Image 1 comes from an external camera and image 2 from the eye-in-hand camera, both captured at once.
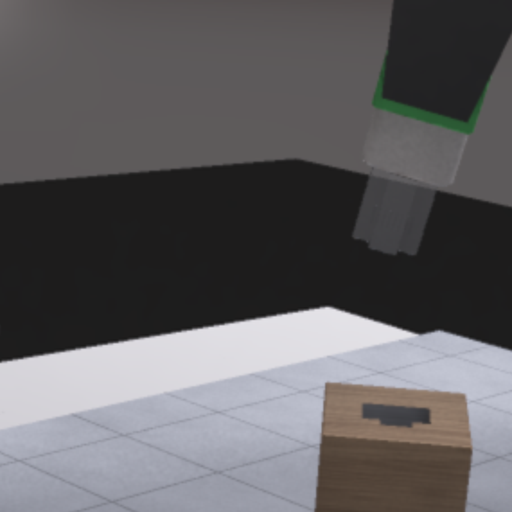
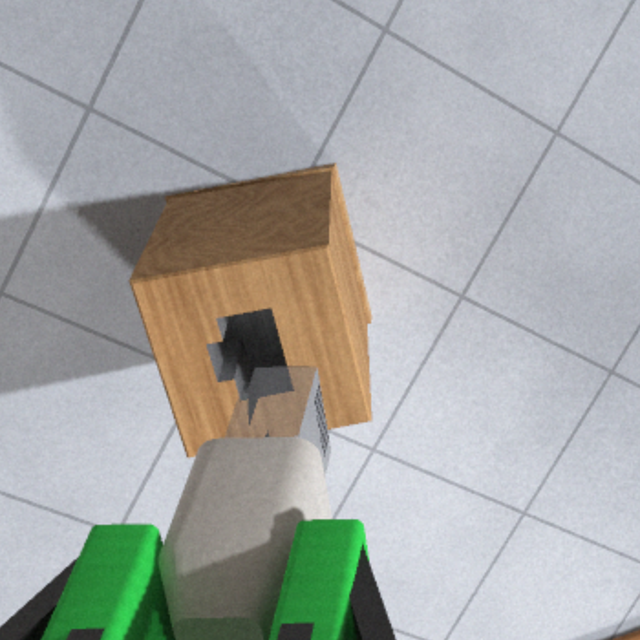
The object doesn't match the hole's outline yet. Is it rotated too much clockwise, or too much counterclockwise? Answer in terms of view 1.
It's rotated too much clockwise.

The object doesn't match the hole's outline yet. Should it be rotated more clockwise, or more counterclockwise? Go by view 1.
It should be rotated more counterclockwise.

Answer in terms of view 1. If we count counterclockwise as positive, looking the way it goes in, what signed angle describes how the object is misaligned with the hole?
-6°

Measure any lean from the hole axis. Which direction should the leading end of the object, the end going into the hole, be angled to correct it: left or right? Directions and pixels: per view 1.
right

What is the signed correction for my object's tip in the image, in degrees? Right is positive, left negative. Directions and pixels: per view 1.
10°

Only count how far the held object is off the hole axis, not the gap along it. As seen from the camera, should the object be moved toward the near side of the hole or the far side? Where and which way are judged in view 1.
near

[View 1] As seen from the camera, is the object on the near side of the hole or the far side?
far

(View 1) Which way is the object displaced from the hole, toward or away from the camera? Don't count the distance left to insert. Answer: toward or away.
away

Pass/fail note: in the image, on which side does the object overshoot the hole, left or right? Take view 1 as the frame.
Left

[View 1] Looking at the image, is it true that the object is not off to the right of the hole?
Yes

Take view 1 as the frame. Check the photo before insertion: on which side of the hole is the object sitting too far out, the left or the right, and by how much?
The left, 4.7 mm

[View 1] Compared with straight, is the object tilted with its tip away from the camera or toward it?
It's tilted with its tip away from the camera.
